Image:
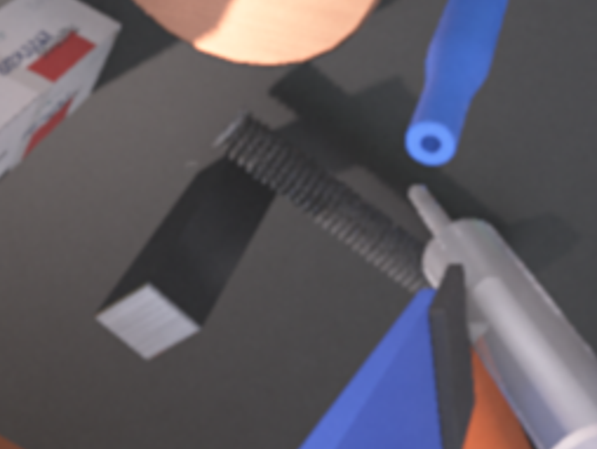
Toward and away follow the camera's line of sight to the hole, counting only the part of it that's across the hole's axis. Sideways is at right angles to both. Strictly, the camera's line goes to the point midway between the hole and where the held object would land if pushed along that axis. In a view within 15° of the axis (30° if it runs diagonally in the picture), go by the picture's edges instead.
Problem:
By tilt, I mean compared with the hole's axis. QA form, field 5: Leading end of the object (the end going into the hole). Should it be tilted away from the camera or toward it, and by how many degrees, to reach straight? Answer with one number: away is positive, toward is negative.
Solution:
-13°
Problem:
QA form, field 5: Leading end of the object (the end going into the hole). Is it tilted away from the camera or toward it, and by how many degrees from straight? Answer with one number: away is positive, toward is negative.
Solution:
13°
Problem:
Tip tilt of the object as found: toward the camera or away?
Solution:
As found, the tip is tilted 13° away from the camera.
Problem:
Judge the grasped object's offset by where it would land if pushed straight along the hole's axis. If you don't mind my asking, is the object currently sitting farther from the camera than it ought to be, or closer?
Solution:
closer
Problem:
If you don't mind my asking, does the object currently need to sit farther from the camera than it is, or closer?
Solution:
farther
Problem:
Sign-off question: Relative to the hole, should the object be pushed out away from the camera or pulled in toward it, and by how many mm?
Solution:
Out away from the camera, 1 mm
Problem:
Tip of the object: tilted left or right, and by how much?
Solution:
Left by 27°
